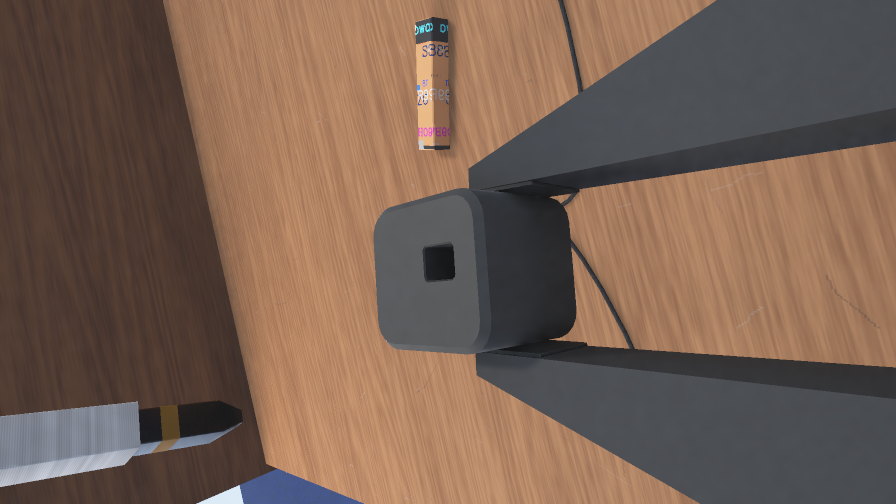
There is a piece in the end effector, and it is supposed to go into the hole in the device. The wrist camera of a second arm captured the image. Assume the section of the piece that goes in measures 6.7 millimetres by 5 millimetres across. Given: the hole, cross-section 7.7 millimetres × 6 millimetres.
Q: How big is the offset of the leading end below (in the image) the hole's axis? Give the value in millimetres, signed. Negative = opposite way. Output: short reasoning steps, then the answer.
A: Leading end at (239, 418), hole at (438, 262)
Gap along the axis ≈ 27.0 mm
Pushed straight in, it lands at (376, 389)
Its miss has a component of 116.9 px toward the bottom of the picture
Scale that way ≈ 5.45 px/mm
Offset = 116.9 / 5.45 = 21.4 mm
Final answer: +21.4
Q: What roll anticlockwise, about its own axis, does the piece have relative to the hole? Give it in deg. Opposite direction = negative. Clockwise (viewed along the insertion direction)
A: +26
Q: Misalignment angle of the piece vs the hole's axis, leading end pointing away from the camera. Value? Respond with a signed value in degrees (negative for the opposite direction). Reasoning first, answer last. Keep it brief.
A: If it were straight, the piece would be seen about 71° from end-on
It's seen about 69° from end-on
Its tail end leans 71 - 69 = 2° nearer to the camera, so its leading end points further from the camera
Final answer: +2
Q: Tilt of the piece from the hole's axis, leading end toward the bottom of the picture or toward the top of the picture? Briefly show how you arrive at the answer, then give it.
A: Leading end at (239, 418)
20 mm back along its center line: (94, 439)
If it were straight, that would be at (93, 449)
The difference has a component of 10.5 px toward the top of the picture
At about 7.45 px/mm, that's 10.5 / 7.45 = 1.4 mm
Its tail end leans asin(1.4 / 20) = 4° that way, so its leading end points toward the bottom of the picture
Final answer: down
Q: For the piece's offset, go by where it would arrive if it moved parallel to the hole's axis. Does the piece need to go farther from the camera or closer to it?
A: Closer to the camera, by 23.5 mm.
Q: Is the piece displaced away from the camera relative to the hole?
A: Yes
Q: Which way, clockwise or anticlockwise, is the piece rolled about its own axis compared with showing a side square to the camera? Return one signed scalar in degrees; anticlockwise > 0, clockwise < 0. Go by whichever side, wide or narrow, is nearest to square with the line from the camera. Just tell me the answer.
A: +15
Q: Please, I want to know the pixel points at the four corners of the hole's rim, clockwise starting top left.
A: (423, 247), (452, 242), (454, 278), (425, 281)
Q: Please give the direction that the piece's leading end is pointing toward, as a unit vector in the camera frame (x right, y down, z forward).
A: [0.73, 0.07, 0.68]
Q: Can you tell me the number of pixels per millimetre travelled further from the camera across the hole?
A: 3.9
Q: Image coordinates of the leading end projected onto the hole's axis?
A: (288, 265)
